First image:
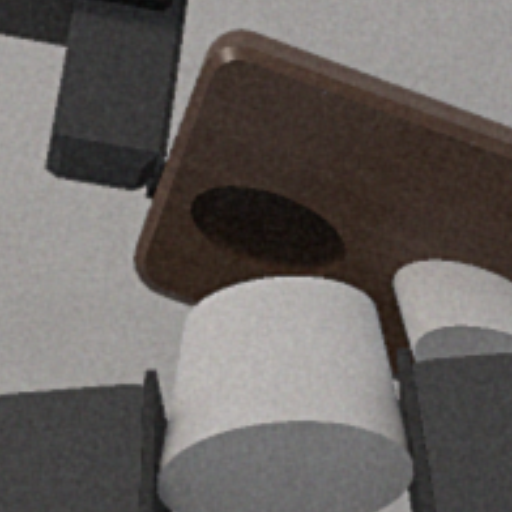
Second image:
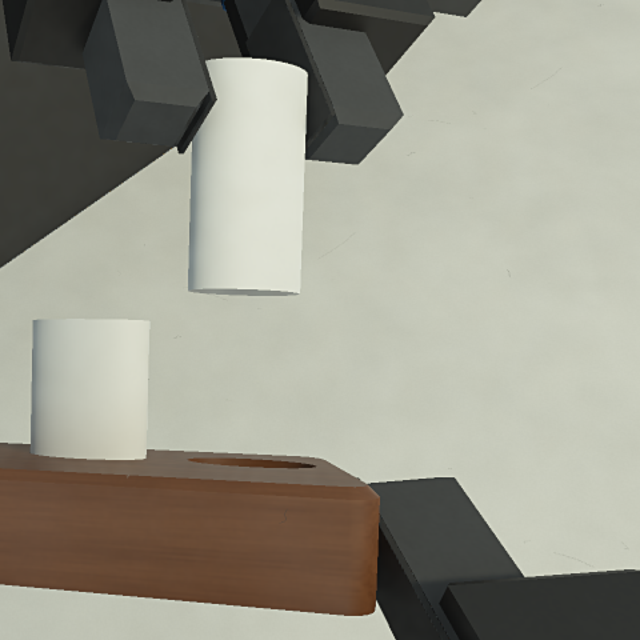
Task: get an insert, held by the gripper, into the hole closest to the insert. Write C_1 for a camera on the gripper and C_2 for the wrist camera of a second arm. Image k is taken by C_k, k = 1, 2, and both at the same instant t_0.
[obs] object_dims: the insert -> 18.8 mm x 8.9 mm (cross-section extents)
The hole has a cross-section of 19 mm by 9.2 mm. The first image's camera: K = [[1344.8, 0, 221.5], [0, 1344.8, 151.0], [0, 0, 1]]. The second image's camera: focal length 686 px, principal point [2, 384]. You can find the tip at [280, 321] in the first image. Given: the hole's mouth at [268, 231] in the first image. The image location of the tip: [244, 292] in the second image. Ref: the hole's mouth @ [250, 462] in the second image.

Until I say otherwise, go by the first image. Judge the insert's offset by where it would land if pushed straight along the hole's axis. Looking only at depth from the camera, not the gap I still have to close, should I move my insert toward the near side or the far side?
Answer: Toward the near side.
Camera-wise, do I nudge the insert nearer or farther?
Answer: nearer
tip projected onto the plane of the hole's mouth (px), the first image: [278, 243]
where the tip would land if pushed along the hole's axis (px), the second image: [238, 461]
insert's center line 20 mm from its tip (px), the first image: [282, 403]
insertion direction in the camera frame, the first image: [0.03, -0.22, 0.98]
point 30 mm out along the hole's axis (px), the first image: [268, 318]
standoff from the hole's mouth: 26 mm
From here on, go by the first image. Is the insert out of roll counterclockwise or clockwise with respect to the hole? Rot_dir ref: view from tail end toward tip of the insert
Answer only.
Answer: counterclockwise
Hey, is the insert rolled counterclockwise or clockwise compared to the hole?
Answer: counterclockwise
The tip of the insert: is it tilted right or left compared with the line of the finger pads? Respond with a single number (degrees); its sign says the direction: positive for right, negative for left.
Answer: 0.0
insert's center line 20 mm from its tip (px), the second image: [248, 162]
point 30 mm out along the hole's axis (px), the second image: [256, 267]
